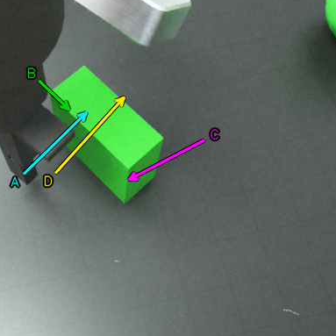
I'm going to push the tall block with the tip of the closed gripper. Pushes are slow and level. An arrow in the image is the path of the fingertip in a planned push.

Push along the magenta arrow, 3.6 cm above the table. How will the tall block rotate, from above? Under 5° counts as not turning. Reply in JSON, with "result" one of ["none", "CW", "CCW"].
{"result": "CW"}
